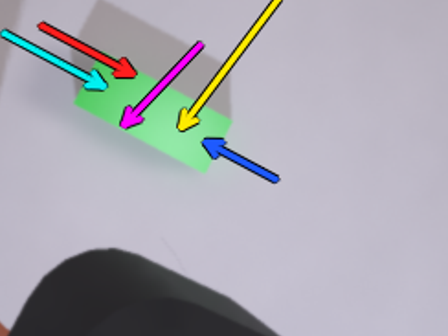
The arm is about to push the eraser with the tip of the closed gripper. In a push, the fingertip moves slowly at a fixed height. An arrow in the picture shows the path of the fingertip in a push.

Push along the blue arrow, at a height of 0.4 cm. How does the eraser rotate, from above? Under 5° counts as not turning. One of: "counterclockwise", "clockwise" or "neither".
neither
